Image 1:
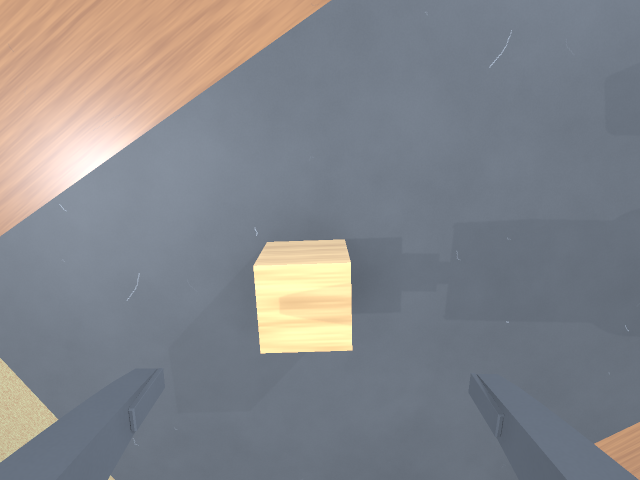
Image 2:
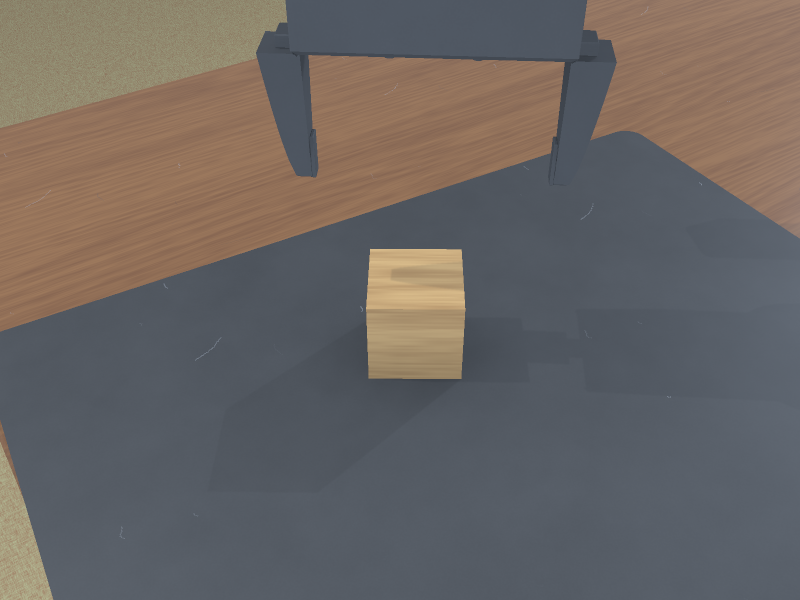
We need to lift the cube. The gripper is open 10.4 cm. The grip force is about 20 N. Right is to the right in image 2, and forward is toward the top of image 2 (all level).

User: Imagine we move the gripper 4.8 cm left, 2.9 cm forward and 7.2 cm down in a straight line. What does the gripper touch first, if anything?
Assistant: The cube
